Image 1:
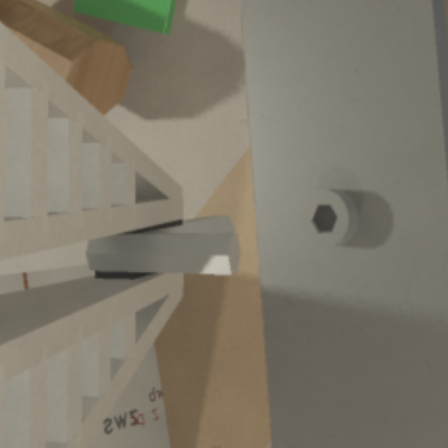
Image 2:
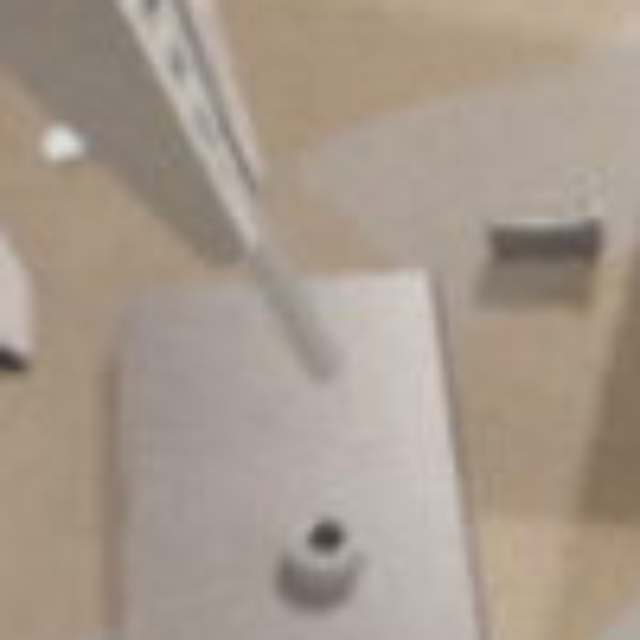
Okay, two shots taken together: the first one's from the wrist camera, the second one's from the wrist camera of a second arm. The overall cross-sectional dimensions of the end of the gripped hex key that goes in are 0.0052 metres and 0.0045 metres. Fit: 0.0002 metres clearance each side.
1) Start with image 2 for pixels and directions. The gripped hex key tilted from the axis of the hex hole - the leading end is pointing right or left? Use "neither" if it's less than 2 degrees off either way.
Right

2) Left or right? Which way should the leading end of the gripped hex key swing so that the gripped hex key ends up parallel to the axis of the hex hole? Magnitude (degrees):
Left, 21 degrees
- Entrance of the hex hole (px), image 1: x=323, y=218
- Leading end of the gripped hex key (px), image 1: x=221, y=228
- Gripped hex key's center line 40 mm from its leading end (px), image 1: x=125, y=249
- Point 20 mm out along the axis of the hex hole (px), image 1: x=264, y=224
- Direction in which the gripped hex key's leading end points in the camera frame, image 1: [0.25, 0.03, 0.97]
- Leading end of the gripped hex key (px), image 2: x=326, y=371
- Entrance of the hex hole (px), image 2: x=324, y=536
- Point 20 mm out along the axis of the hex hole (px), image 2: x=324, y=436
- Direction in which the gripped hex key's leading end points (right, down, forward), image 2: [0.37, 0.57, 0.73]
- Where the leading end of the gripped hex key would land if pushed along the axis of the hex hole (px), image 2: x=325, y=536
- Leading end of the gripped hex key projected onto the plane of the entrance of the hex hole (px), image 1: x=323, y=218

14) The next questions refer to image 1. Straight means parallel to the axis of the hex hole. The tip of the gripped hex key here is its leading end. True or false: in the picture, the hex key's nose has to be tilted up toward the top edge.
False
